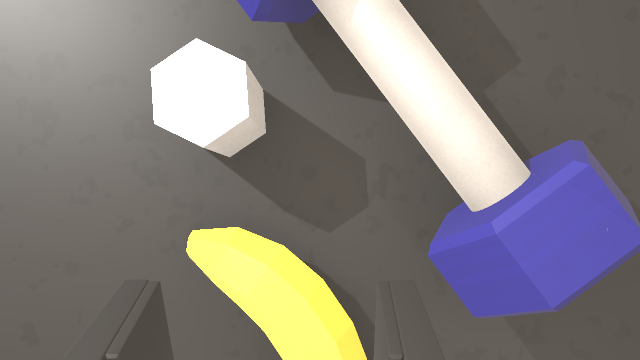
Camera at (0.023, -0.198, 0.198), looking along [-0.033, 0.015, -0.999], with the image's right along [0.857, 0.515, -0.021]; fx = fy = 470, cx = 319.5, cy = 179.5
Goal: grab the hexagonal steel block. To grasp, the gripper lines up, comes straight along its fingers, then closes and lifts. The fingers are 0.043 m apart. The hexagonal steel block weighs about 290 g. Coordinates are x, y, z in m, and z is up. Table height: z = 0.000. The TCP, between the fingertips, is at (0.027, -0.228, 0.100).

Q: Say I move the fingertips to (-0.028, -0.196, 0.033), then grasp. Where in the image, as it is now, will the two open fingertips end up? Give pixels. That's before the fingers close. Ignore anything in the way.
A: (147, 114) and (268, 113)

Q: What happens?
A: It's held firmly, and lifts cleanly.
